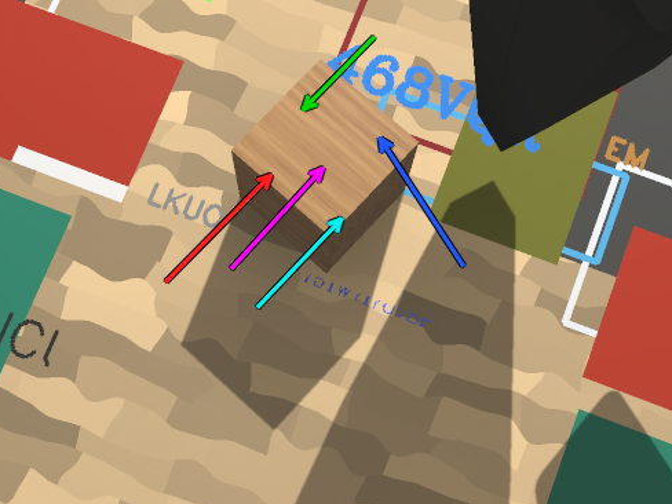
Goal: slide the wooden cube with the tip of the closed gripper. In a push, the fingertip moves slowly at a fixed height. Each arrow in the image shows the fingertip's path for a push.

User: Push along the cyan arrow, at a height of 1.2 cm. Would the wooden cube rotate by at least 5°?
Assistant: Yes.
